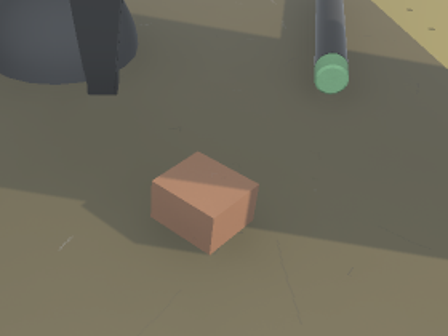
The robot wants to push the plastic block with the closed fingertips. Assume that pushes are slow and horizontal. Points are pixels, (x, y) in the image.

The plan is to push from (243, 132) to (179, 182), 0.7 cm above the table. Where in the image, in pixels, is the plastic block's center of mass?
(203, 200)

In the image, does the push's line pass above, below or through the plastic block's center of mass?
Above it

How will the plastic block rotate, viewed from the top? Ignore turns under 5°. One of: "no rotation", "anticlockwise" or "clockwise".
anticlockwise
